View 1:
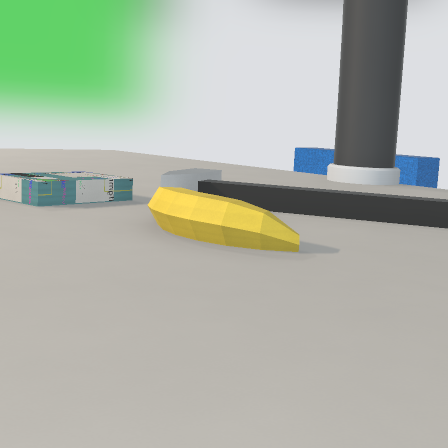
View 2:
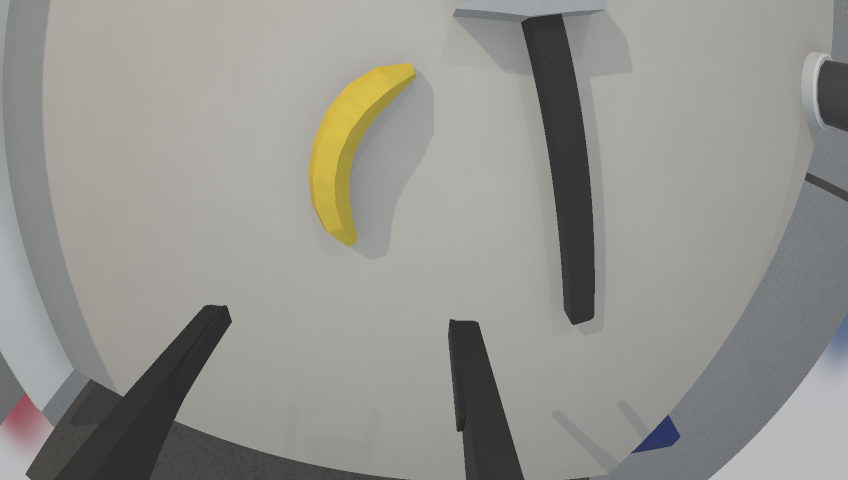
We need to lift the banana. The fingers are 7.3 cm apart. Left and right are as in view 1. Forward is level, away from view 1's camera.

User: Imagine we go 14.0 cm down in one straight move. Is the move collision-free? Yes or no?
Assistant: No
